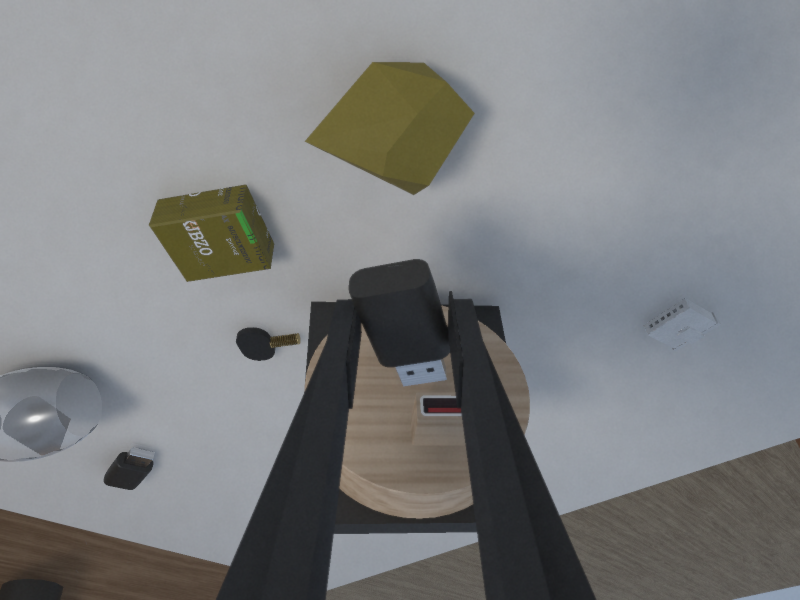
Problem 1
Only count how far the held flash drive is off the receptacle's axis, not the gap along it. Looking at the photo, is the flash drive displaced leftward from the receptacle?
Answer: Yes
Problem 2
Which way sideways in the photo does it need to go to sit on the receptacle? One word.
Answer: right
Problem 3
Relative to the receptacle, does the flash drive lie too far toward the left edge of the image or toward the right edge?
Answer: It lies too far toward the left edge.
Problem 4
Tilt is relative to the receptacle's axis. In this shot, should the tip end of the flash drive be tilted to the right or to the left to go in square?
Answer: It should be tilted to the left.
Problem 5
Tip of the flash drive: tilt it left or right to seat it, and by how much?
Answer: Left by 18°
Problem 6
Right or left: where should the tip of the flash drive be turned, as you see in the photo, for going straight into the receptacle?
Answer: left
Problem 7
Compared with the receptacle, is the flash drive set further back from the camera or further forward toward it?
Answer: Further forward
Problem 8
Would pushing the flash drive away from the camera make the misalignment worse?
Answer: No
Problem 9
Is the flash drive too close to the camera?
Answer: Yes.
